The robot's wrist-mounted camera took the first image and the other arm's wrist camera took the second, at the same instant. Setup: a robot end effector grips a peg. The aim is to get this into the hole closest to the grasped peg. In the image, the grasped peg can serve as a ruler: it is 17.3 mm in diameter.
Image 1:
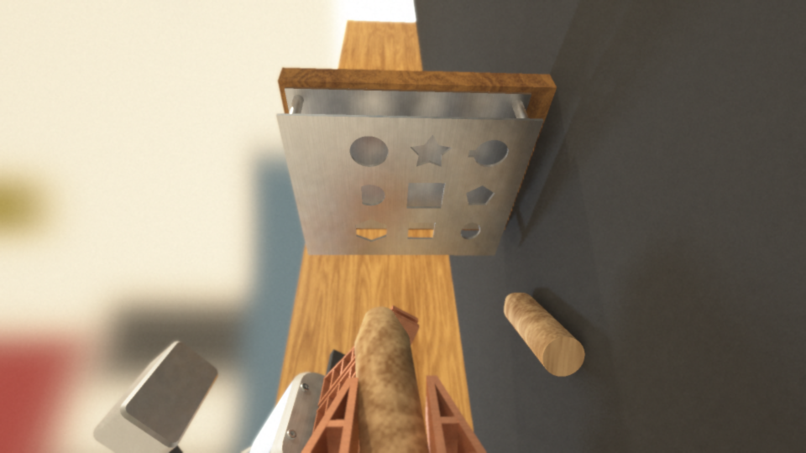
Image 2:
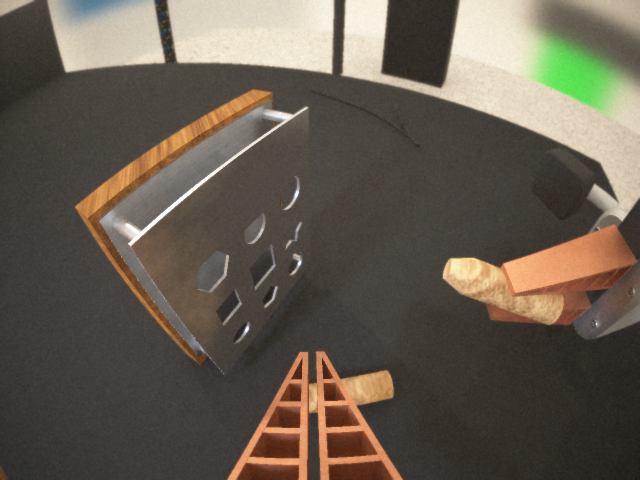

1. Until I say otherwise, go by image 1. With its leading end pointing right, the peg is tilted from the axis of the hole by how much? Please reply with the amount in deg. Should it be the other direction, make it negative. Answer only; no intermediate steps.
-6

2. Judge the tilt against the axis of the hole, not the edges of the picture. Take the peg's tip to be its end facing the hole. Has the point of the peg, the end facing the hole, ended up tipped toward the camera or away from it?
Away from it

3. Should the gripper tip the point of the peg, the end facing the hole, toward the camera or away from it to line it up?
Toward the camera

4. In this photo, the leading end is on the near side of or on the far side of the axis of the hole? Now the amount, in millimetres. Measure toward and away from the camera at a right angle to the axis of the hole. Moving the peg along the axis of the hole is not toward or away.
Far side, 2.1 mm

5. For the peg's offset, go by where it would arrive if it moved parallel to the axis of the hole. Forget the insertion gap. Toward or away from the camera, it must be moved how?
Toward the camera

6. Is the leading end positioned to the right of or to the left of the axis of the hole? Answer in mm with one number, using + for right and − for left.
5.6
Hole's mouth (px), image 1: (369,152)
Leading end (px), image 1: (379,315)
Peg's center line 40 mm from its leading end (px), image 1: (393,442)
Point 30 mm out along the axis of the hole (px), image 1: (367,197)
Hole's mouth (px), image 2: (290,193)
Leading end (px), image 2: (447,268)
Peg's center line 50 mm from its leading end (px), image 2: (535,301)
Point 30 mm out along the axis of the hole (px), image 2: (344,213)
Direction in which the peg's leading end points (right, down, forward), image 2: [-0.93, -0.33, 0.15]
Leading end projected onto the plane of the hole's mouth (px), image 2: (288,204)
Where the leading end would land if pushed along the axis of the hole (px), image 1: (381,156)
